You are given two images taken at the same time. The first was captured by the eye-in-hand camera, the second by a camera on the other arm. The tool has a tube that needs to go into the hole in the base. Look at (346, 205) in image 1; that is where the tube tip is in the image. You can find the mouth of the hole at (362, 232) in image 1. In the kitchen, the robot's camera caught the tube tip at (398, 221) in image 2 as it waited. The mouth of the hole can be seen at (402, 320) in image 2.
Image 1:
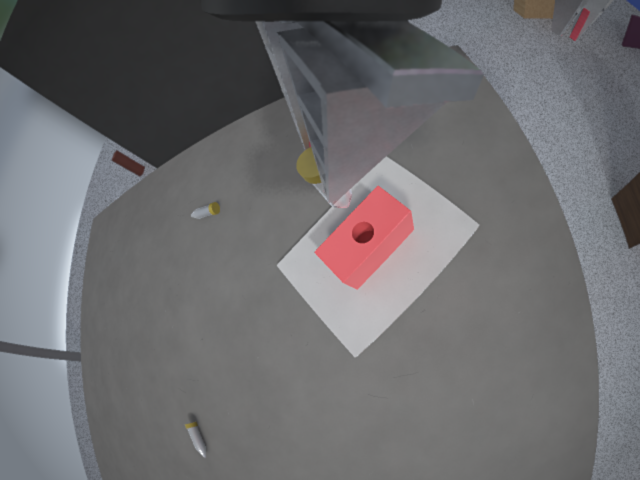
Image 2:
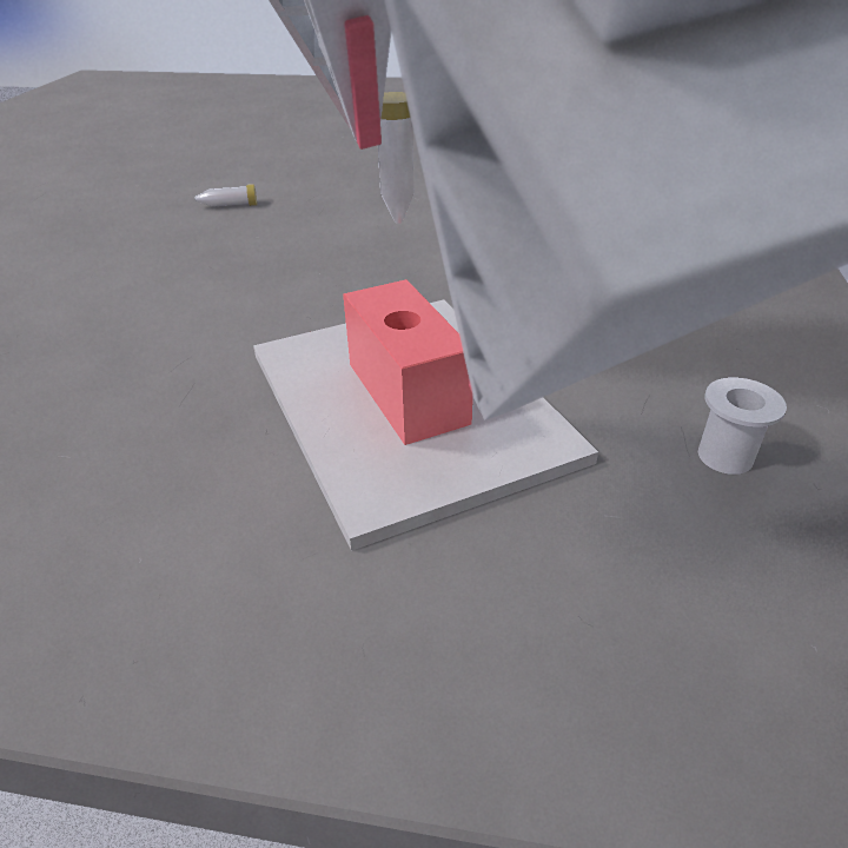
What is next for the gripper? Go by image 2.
Shift the tube 1.5 mm further from the camera. Then guide it straight in.
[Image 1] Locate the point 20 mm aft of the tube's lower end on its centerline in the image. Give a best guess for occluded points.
(334, 188)
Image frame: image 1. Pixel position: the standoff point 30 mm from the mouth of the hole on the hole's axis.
(351, 216)
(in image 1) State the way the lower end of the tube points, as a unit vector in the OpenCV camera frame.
[0.37, 0.28, 0.89]
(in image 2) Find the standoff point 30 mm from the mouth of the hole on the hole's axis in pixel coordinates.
(399, 255)
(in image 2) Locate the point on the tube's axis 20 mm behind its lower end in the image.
(396, 169)
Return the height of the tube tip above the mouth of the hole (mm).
44.6
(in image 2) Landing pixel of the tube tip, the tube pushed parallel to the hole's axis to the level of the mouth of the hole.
(402, 321)
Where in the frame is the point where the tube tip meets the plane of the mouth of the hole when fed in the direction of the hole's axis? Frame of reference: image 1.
(364, 231)
